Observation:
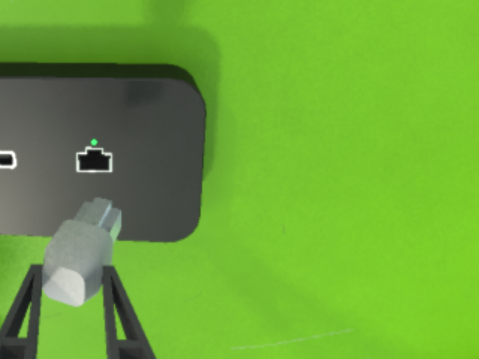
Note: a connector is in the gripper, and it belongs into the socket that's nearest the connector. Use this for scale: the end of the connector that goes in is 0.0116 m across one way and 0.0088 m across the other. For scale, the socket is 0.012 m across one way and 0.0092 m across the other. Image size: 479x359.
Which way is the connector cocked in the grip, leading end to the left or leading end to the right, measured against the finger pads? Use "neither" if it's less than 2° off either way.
right
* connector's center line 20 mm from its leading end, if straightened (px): [101, 260]
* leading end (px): [103, 214]
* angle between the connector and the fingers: 21°
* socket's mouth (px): [94, 162]
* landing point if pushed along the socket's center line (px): [105, 163]
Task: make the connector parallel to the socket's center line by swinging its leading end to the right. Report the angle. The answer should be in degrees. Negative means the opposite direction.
-17
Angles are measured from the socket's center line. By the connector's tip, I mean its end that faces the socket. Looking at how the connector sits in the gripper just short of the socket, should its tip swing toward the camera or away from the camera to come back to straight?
Its tip should swing 2° toward the camera.
